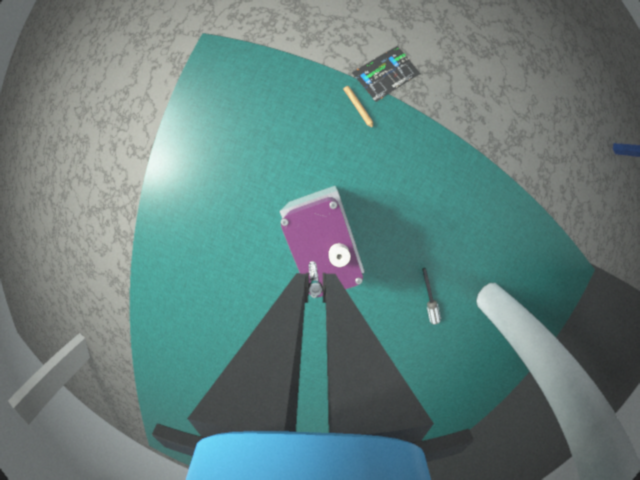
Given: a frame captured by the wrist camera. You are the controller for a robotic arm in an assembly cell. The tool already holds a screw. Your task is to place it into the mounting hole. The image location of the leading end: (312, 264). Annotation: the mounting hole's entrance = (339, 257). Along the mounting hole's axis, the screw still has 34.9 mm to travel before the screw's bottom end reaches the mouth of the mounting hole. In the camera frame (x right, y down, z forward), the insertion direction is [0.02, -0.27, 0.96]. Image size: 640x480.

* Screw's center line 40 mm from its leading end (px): (315, 287)
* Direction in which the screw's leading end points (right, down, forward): [-0.08, -0.27, 0.96]
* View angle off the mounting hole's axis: 21°
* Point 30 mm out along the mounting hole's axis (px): (341, 269)
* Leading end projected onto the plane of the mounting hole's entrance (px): (314, 250)
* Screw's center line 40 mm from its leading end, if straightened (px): (309, 287)
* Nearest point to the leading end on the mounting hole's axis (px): (341, 272)

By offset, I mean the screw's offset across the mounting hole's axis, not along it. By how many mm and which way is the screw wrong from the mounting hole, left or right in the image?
23.8 mm left

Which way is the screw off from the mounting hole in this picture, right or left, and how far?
Left, 23.8 mm

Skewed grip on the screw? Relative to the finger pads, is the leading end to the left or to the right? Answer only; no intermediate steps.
Left

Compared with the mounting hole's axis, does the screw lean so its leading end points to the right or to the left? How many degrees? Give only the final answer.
Left, 6°

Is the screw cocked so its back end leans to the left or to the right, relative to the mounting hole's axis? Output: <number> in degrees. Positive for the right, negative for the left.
6

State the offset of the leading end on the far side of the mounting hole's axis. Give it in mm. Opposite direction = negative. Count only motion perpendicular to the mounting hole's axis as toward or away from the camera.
-6.8

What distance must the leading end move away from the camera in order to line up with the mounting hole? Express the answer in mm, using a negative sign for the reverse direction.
6.8
